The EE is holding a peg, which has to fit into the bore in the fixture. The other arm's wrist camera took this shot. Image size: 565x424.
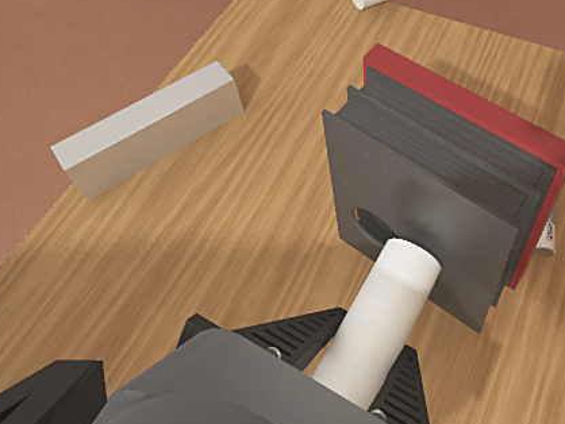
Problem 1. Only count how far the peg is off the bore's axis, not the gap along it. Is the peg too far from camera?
No

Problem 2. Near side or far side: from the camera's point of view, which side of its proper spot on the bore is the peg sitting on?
Near side

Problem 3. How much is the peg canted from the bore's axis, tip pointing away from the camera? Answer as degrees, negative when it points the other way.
-1

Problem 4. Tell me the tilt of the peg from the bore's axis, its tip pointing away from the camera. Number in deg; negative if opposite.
-1

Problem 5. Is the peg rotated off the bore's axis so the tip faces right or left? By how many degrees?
left, 9°

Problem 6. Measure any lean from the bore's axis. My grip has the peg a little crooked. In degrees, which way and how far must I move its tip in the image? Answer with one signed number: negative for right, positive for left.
-9°

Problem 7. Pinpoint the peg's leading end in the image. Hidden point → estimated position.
[413, 256]

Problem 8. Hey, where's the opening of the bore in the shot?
[375, 230]

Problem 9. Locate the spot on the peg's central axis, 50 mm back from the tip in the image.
[351, 374]

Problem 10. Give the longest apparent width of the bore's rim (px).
59 px

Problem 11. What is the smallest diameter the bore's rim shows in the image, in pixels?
21 px

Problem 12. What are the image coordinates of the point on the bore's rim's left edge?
[352, 211]

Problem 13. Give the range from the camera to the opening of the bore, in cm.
26.0 cm

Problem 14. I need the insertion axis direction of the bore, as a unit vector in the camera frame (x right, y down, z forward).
[0.58, -0.63, 0.51]

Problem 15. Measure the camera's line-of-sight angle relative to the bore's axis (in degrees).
69°

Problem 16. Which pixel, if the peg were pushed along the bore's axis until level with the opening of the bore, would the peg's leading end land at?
[419, 248]

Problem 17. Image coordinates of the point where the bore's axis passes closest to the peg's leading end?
[369, 237]
